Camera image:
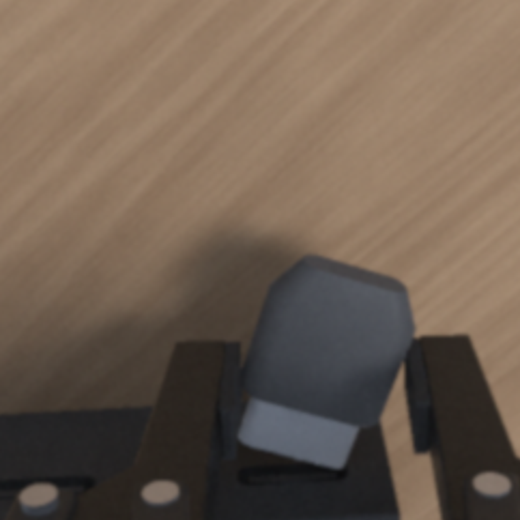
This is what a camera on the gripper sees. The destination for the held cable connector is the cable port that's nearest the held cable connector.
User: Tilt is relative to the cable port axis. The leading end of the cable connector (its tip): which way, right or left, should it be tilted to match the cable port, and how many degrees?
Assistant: Right, 19°
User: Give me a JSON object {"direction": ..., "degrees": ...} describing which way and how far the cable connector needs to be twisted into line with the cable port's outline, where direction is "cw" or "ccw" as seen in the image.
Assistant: {"direction": "ccw", "degrees": 3}
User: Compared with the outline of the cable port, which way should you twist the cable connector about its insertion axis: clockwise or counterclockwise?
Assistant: Twist it counterclockwise.
